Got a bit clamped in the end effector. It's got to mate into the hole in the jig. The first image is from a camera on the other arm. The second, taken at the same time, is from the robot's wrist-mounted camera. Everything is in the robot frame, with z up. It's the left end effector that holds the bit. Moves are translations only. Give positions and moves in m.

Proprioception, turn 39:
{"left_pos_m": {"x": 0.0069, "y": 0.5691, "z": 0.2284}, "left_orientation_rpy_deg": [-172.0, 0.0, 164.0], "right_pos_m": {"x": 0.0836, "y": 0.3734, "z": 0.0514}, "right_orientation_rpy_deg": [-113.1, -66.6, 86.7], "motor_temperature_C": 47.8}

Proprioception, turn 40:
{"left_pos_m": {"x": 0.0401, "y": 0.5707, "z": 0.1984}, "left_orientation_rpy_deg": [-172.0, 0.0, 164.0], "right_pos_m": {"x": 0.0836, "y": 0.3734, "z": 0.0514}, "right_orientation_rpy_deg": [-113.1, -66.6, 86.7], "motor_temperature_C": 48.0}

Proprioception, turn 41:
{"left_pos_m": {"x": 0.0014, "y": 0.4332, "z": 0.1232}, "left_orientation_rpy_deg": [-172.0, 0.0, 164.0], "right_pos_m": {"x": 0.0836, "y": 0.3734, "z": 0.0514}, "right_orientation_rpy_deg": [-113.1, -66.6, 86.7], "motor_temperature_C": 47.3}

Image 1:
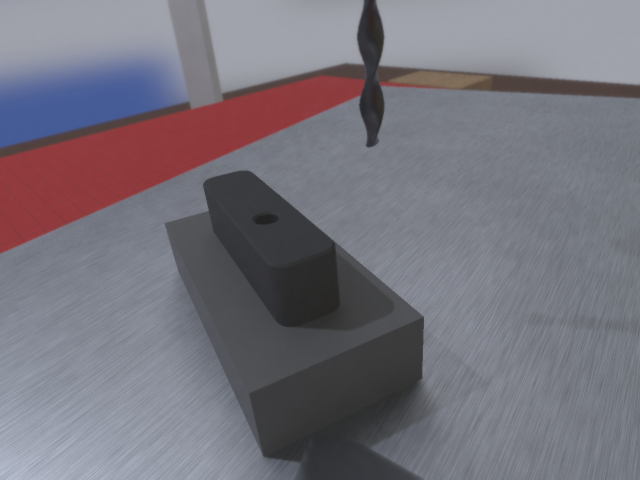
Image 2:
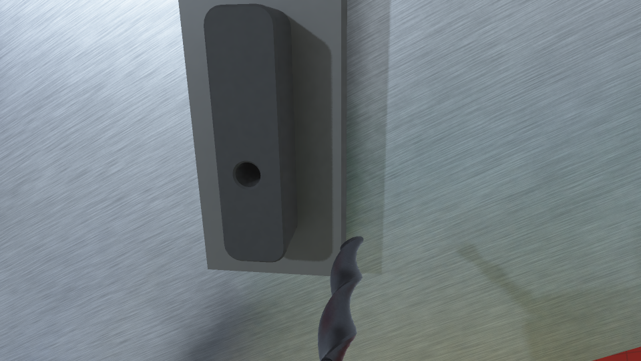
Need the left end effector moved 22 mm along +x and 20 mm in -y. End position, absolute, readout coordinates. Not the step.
{"x": 0.0234, "y": 0.4132, "z": 0.1232}
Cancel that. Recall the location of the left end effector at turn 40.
{"x": 0.0401, "y": 0.5707, "z": 0.1984}
